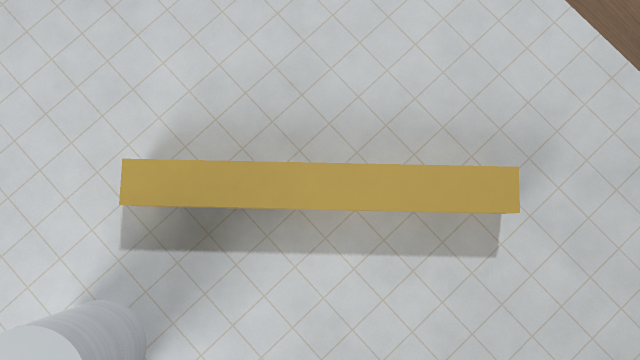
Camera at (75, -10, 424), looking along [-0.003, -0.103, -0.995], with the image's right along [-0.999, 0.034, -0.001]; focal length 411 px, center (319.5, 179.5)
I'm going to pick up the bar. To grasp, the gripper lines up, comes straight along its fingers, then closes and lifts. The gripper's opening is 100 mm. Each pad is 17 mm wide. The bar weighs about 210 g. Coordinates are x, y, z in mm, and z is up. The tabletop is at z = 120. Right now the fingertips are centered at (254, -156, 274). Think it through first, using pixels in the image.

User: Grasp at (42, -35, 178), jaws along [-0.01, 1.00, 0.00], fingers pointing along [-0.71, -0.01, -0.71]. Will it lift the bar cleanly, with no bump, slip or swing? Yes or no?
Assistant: Open fingertips: (368, 96) and (378, 261)
Their height above the table: 58 mm
Way in: clear.
Between the pads: nothing. They close 34 mm short of it.
Answer: No
